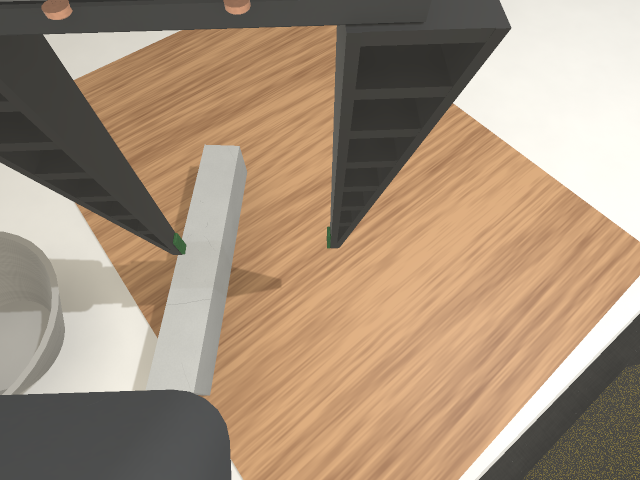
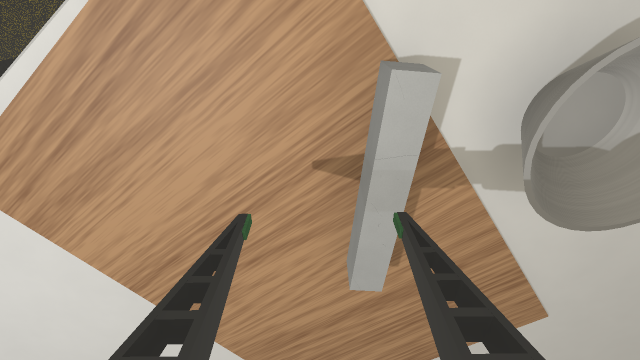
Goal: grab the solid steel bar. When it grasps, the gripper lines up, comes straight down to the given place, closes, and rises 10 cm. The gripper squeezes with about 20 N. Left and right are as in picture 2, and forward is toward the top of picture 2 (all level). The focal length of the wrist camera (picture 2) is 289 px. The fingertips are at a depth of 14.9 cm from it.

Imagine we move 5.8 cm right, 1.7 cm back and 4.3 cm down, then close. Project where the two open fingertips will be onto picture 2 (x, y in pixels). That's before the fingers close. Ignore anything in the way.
(353, 197) and (462, 196)

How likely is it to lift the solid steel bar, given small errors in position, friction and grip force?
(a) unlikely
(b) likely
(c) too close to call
b

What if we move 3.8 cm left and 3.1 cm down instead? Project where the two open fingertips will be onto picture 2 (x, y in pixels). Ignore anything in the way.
(200, 186) and (320, 184)
